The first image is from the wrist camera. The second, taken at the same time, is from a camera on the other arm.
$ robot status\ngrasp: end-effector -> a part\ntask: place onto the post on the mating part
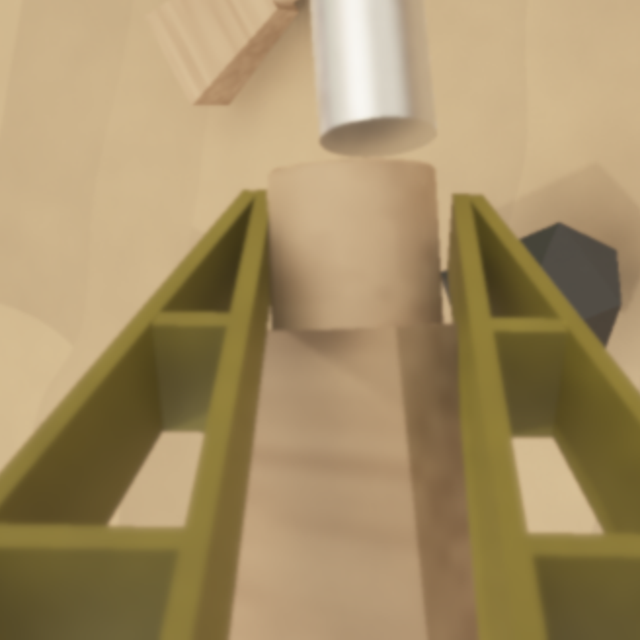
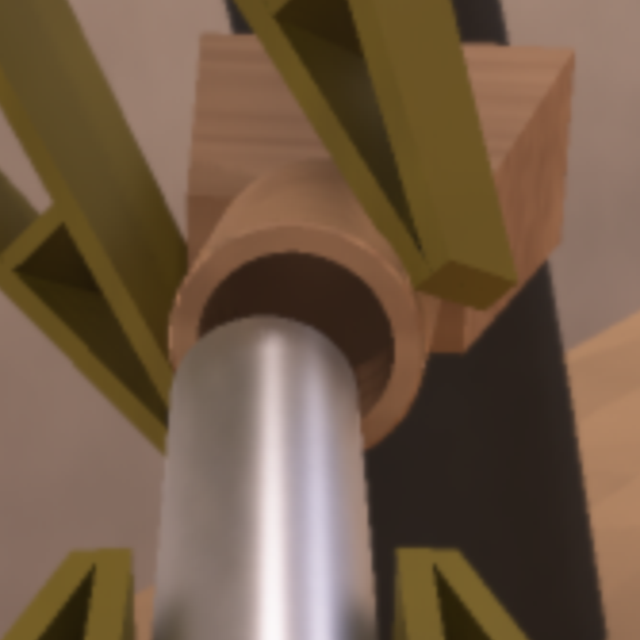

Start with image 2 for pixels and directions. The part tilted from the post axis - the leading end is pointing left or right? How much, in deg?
9 degrees left
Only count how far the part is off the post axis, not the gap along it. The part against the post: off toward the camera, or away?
toward the camera
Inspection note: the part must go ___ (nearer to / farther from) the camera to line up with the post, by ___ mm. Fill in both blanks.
Farther from, 2.3 mm
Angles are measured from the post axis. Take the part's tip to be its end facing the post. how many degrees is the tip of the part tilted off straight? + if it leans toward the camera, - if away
+6°
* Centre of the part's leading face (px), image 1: (351, 170)
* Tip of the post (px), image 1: (378, 138)
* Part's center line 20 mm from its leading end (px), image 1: (359, 361)
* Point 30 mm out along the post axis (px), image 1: (402, 424)
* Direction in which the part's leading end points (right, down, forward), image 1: [-0.04, -0.99, 0.13]
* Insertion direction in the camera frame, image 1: [-0.08, -0.95, 0.31]
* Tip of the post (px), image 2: (264, 401)
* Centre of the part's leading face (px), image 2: (295, 348)
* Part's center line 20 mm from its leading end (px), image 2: (331, 260)
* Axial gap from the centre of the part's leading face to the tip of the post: 3.5 mm
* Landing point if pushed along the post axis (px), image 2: (295, 371)
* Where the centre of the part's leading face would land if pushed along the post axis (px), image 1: (349, 139)
